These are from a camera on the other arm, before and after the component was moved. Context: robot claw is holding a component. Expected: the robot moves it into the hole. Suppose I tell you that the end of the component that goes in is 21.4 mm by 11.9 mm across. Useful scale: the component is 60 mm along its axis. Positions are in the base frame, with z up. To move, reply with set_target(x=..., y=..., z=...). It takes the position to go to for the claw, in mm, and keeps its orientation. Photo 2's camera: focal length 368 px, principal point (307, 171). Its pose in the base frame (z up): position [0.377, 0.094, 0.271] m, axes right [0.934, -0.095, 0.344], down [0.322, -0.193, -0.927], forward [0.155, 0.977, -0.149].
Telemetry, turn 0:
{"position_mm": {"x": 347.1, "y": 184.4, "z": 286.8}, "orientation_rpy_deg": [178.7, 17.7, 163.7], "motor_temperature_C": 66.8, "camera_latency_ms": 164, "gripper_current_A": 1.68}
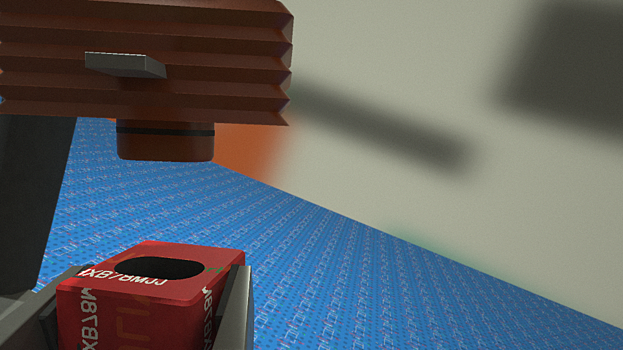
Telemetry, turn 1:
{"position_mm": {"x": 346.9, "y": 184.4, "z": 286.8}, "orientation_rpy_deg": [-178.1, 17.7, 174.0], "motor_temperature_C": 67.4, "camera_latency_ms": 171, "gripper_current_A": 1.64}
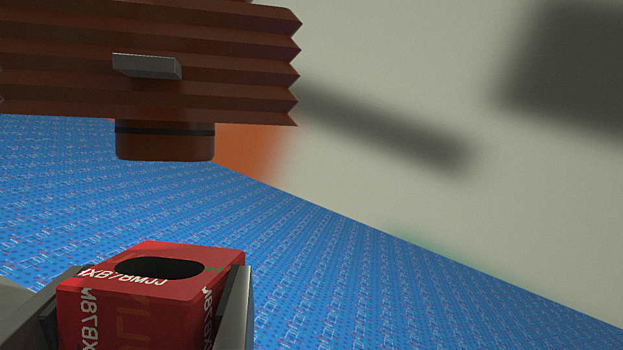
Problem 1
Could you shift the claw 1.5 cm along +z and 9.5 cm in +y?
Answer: set_target(x=346.9, y=279.4, z=301.8)
